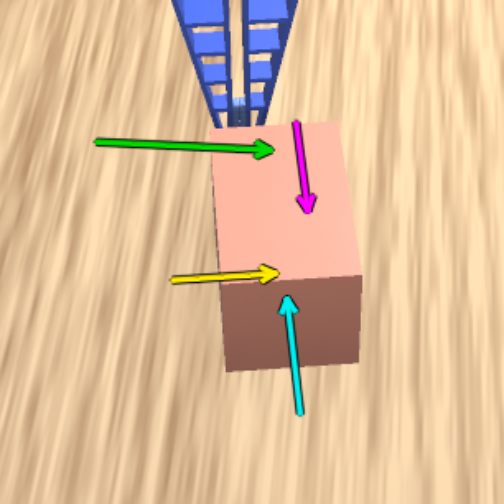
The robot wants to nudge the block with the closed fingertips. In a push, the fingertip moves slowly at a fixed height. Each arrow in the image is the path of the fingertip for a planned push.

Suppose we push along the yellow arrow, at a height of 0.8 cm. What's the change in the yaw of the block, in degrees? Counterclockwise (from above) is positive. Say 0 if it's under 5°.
0
